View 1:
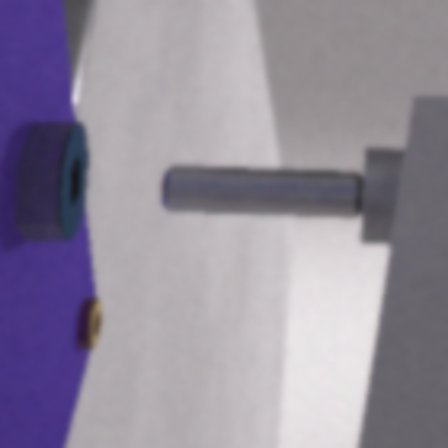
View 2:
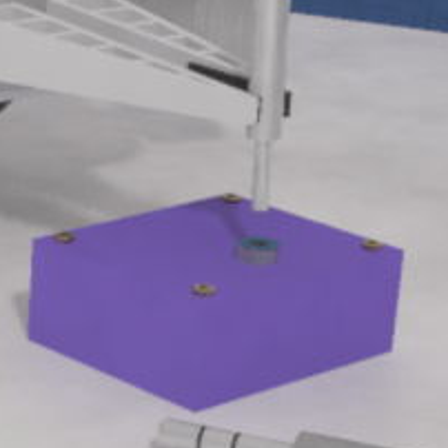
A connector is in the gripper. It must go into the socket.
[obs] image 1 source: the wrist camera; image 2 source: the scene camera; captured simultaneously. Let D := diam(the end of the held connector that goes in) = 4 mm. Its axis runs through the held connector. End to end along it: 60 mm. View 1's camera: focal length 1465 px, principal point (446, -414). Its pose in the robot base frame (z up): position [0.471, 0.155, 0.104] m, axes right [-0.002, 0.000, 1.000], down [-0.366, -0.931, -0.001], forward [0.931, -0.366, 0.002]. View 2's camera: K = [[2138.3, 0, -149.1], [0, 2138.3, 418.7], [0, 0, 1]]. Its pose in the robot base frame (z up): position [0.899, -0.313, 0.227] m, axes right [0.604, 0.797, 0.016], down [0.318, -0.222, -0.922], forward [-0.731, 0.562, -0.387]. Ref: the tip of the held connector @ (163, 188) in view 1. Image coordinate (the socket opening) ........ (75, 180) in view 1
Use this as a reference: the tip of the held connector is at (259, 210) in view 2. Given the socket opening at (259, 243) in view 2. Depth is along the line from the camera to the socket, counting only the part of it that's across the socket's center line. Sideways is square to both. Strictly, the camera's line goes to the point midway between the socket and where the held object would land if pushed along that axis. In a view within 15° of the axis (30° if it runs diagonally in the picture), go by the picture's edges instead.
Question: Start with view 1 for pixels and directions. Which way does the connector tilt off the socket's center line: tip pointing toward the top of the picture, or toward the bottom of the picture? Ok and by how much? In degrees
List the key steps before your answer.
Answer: Tip at (163, 188)
10 mm back along its center line: (274, 191)
If it were straight, that would be at (274, 187)
The difference has a component of 4.1 px toward the bottom of the picture
At about 12.0 px/mm, that's 4.1 / 12.0 = 0.3 mm
Its tail end leans asin(0.3 / 10) = 2° that way, so its tip points toward the top of the picture
So: up, 2°
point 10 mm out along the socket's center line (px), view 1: (186, 180)
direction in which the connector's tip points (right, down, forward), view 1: [-1.00, -0.04, -0.01]
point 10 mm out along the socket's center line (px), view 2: (262, 202)
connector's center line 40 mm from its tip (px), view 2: (269, 42)
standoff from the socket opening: 8.0 mm
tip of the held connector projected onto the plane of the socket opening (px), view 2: (256, 243)
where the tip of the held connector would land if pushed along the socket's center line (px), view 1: (74, 188)
